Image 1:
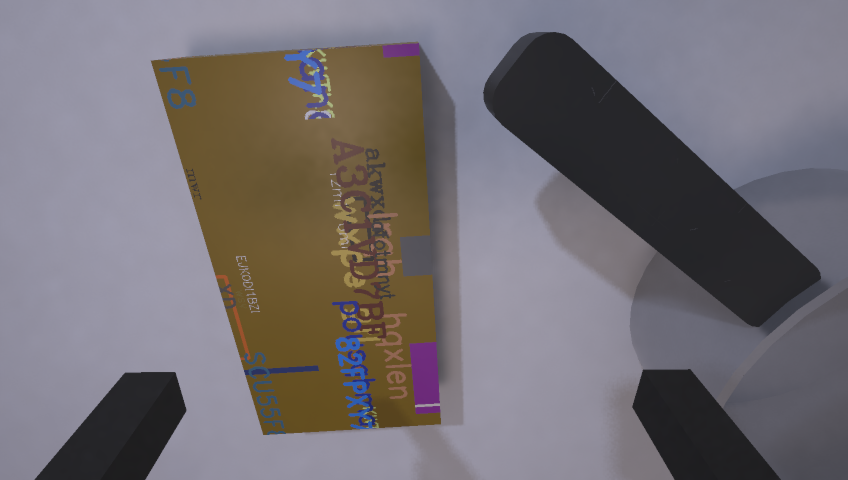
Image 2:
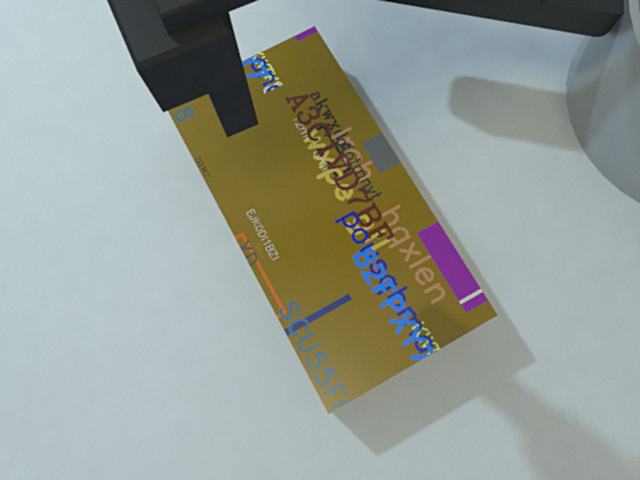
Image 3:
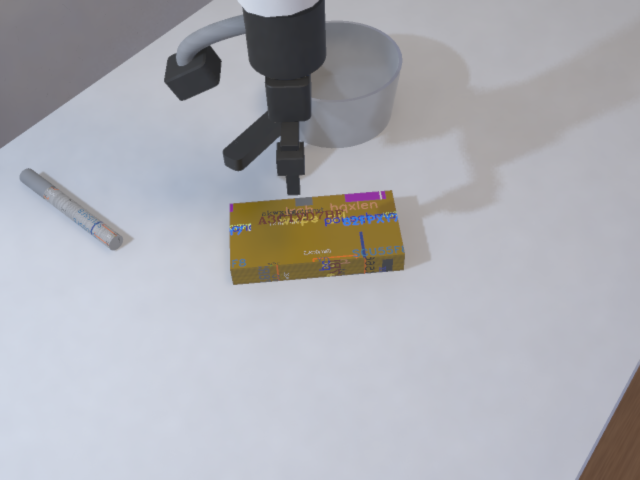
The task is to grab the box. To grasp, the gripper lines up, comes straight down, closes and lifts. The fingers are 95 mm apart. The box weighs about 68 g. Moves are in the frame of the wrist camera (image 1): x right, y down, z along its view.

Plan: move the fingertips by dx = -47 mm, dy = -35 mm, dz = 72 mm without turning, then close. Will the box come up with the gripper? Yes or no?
No

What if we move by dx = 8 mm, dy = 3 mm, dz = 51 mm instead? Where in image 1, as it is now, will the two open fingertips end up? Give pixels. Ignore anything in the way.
(295, 344) and (585, 343)

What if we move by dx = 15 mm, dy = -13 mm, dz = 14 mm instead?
(279, 312) and (670, 312)

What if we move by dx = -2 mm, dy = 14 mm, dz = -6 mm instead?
(158, 469) and (640, 464)

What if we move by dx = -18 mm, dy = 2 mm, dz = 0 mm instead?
(99, 396) and (551, 393)

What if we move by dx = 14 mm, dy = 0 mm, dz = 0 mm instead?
(253, 386) and (701, 383)
